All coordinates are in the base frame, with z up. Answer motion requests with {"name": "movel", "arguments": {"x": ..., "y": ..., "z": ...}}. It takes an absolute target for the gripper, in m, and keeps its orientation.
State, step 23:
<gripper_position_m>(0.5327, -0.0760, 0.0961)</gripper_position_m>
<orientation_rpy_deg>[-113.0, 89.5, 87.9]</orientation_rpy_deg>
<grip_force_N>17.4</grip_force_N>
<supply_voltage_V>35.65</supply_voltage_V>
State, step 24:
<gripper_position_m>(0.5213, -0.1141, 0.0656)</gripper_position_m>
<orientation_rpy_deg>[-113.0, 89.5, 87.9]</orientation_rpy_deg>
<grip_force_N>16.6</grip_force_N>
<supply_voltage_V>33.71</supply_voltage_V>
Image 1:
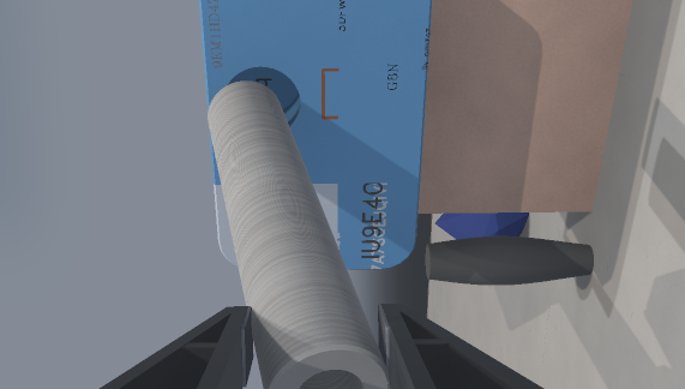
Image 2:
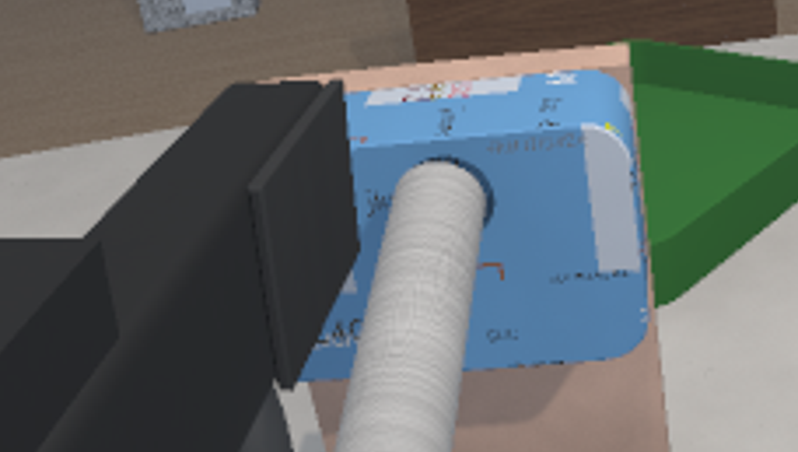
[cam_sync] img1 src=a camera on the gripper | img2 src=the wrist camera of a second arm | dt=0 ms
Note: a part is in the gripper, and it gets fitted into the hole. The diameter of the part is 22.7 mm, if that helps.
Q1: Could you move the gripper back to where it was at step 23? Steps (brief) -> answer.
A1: Now at (0.5213, -0.1141, 0.0656)
Move by (0.0114, 0.0381, 0.0305)
x: 0.5213 + 0.0114 = 0.5327
y: -0.1141 + 0.0381 = -0.0760
z: 0.0656 + 0.0305 = 0.0961
=> {"name": "movel", "arguments": {"x": 0.5327, "y": -0.0760, "z": 0.0961}}
